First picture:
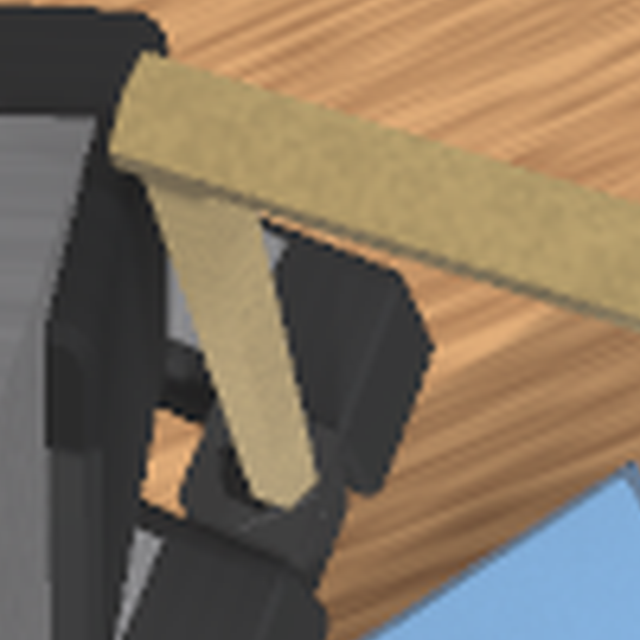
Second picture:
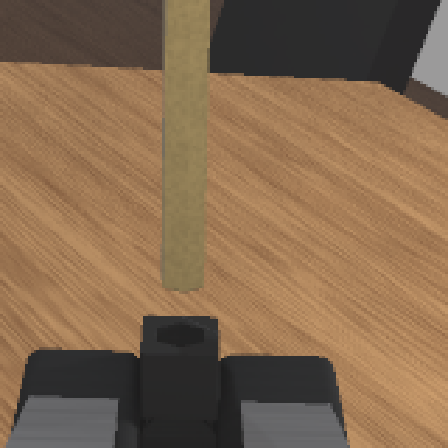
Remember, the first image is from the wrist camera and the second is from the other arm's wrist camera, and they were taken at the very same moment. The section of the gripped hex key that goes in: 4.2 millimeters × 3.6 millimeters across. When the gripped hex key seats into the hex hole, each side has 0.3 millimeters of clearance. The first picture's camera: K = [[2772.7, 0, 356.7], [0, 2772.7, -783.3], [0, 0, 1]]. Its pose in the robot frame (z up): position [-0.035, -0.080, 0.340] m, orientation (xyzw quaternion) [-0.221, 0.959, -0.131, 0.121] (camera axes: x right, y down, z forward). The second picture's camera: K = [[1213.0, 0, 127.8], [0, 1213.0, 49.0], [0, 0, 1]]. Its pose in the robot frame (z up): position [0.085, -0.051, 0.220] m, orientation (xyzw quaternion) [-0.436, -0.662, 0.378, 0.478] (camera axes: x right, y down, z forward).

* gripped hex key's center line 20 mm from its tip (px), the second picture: x=186, y=62
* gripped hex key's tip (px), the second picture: x=182, y=284
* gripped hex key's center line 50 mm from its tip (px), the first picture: x=220, y=251
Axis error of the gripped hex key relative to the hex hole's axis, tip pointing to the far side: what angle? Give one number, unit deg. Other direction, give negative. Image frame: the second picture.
0
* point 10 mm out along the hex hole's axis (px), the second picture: x=181, y=226
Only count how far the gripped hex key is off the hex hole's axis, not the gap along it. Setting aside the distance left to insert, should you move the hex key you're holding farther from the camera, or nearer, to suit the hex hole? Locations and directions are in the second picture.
Nearer
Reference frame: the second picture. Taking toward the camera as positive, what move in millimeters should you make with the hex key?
1.7 mm
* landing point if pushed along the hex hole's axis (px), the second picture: x=182, y=326
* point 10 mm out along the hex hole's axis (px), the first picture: x=247, y=433
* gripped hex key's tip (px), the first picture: x=281, y=469
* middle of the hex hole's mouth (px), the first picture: x=258, y=466
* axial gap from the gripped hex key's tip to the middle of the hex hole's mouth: 3.9 mm
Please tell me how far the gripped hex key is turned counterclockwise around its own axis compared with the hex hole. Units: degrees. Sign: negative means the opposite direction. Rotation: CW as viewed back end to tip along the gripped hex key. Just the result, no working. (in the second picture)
+5
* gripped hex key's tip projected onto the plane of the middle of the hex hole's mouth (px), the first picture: x=285, y=481
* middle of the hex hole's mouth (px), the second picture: x=180, y=334
